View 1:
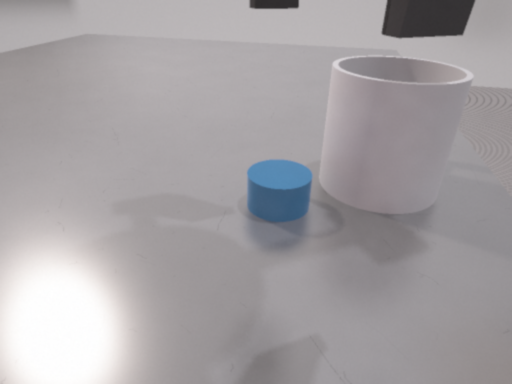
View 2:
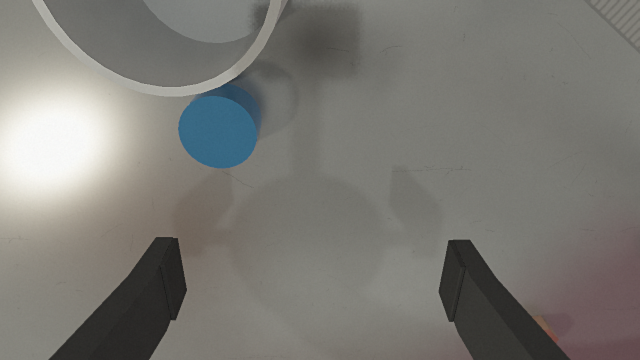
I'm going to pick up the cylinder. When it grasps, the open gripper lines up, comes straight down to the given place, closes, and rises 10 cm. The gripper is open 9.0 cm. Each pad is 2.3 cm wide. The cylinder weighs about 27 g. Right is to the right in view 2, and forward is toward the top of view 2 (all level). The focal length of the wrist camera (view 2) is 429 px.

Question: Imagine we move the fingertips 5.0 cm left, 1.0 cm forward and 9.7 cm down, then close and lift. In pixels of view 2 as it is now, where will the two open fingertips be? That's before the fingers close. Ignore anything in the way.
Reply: (135, 130) and (305, 132)

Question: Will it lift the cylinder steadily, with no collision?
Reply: Yes.
